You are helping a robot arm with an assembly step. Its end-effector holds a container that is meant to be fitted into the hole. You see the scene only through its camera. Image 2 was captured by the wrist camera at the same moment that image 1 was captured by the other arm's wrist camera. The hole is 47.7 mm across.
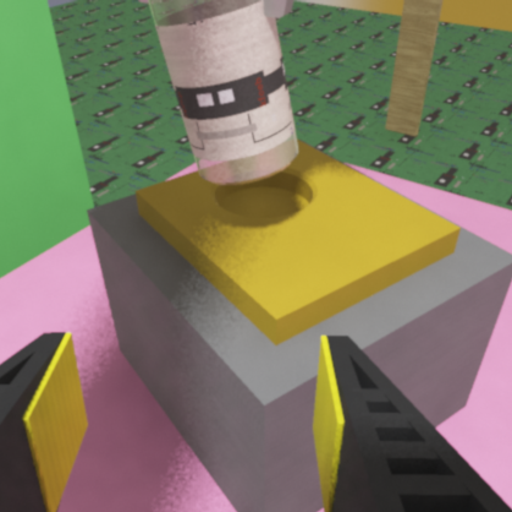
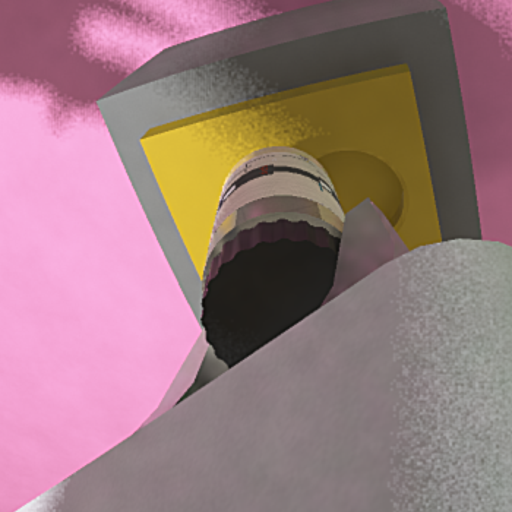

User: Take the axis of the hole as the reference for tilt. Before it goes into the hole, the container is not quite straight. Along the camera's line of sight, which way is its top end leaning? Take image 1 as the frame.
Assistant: Away from the camera

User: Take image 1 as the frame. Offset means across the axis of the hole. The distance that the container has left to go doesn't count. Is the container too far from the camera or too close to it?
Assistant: Too close to the camera, by 30.2 mm.

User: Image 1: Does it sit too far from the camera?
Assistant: No.

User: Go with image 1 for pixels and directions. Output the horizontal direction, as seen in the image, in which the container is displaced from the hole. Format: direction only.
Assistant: left

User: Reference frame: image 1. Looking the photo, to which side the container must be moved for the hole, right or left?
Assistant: Right

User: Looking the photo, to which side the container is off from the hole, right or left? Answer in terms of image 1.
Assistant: Left

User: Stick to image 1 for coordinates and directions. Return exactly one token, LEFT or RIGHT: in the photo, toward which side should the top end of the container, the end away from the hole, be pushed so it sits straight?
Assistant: RIGHT
